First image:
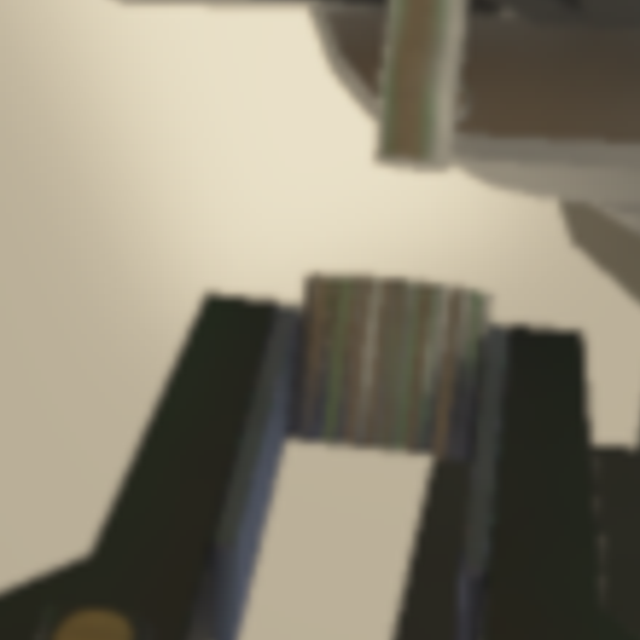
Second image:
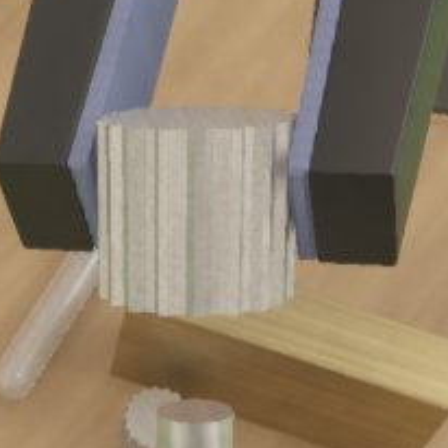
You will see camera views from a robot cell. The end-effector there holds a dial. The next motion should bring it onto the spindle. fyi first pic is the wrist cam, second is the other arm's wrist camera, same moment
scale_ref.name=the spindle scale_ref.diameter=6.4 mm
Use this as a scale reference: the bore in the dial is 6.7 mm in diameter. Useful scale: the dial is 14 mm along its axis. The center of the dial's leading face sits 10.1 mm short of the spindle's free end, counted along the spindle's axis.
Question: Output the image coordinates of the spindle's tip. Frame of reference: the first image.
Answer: (411, 165)
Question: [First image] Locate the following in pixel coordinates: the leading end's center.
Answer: (398, 285)
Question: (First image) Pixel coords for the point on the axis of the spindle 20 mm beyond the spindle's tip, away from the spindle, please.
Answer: (385, 404)
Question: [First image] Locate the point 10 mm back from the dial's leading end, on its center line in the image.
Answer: (385, 405)
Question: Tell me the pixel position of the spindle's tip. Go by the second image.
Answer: (194, 411)
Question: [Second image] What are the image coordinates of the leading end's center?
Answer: (195, 292)
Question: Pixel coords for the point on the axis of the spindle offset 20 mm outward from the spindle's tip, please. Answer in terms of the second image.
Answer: (197, 166)
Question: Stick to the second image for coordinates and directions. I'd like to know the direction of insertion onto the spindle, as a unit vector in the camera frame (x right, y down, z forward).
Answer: [0.02, 0.93, 0.37]
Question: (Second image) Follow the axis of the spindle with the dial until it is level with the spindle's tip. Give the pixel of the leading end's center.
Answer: (194, 411)
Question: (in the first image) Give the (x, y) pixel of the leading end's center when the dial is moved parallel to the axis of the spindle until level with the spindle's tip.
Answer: (411, 166)
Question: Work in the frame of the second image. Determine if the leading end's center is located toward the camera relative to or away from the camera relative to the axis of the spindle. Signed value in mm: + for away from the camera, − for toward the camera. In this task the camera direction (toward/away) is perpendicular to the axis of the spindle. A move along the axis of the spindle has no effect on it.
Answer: -0.1
